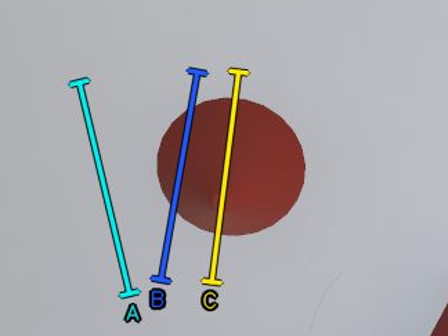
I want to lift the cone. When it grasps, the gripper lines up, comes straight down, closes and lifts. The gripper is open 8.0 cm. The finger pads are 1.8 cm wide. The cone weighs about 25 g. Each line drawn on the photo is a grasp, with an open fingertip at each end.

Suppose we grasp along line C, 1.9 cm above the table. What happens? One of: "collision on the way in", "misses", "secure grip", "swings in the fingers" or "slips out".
slips out
